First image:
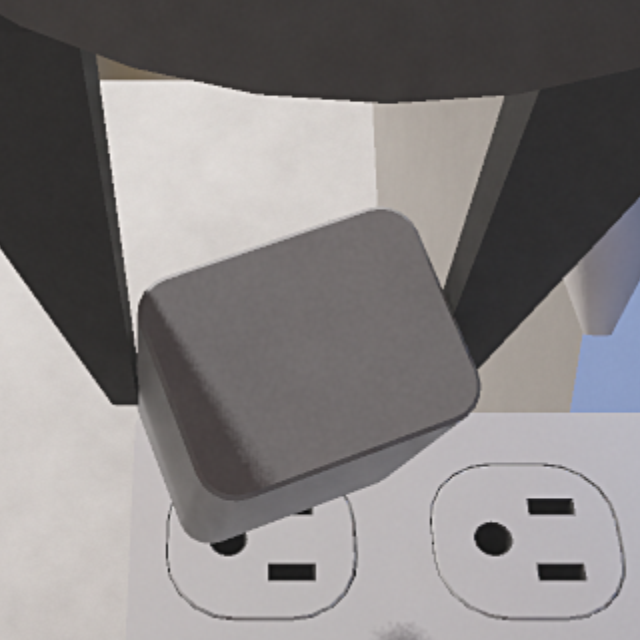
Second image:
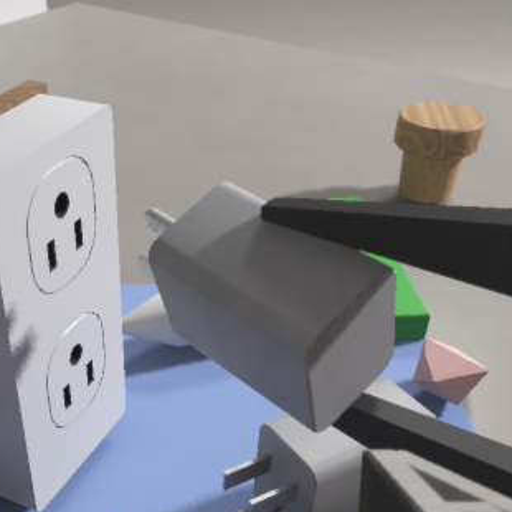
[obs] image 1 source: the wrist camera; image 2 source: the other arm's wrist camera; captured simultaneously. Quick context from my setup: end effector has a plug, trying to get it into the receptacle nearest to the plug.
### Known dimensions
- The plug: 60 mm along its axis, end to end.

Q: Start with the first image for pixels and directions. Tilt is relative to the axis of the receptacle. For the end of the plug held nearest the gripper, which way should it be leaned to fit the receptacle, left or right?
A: left
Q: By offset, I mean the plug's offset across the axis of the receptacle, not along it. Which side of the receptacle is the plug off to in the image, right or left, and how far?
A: Left, 1.9 mm
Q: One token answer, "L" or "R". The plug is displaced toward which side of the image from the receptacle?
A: L
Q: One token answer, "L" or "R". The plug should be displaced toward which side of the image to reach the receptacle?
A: R
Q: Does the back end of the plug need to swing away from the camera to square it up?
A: Yes
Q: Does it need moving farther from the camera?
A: No.
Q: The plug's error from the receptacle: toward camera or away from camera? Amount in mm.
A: Away from camera, 3.9 mm.
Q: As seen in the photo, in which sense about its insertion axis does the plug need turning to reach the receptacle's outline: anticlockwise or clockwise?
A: clockwise
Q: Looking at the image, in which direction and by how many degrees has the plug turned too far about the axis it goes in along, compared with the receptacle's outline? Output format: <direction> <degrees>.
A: counterclockwise 22
